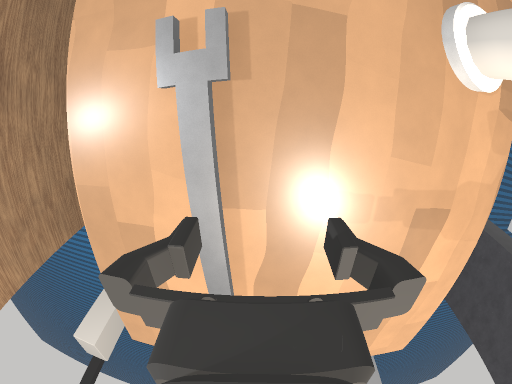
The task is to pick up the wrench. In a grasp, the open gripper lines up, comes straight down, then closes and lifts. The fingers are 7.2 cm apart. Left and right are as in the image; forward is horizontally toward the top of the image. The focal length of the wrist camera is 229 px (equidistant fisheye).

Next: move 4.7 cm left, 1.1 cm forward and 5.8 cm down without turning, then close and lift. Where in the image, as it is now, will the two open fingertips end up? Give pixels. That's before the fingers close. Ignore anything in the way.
(163, 180) and (249, 180)

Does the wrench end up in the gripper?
Yes.

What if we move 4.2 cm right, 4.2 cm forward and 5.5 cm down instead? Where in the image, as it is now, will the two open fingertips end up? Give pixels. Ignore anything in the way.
(271, 141) and (364, 144)

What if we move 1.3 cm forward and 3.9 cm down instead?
(212, 186) and (314, 187)

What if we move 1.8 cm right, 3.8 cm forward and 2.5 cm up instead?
(217, 188) and (388, 189)

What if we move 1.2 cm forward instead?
(197, 213) and (328, 214)
